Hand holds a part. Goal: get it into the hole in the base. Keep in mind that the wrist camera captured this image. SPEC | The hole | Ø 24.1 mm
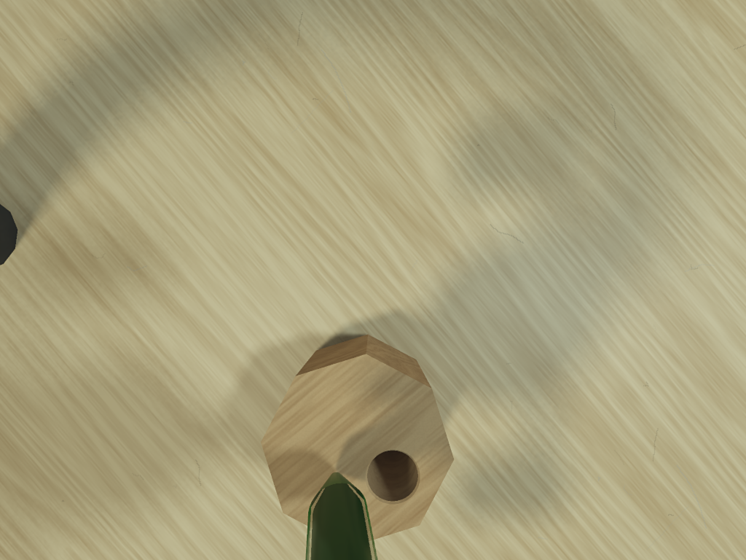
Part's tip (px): (335, 478)
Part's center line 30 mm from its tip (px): (339, 532)
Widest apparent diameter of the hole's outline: 51 px
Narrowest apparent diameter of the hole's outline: 51 px
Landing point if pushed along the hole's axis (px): (337, 470)
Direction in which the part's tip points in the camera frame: [-0.16, -0.01, 0.99]
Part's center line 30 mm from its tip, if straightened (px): (325, 532)
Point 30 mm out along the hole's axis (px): (397, 528)
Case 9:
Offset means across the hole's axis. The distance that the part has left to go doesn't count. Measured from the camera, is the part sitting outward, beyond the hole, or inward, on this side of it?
Inward
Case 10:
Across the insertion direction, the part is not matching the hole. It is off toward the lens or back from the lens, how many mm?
Toward the lens, 2 mm.
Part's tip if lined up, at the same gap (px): (393, 484)
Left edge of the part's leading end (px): (329, 478)
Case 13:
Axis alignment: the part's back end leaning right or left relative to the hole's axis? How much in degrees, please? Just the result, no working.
Right, 9°
